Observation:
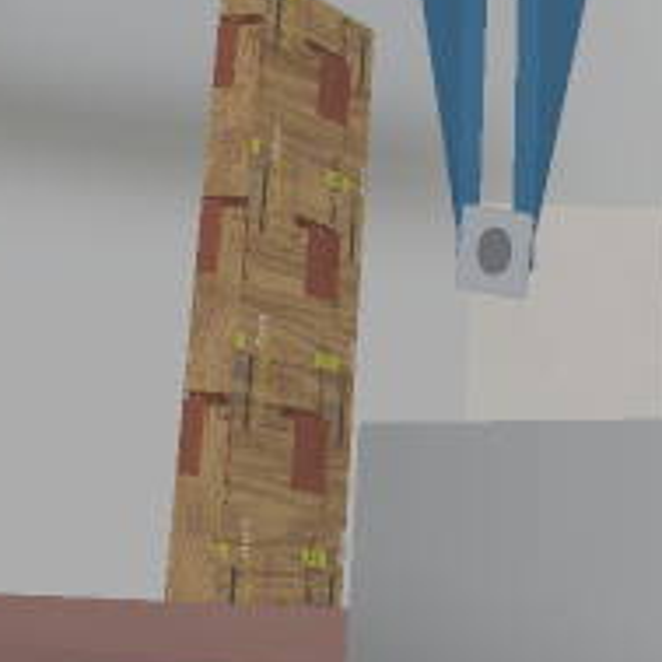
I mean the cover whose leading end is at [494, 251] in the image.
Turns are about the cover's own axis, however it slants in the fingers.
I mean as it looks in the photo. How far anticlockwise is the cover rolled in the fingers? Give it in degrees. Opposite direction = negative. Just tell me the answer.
-4
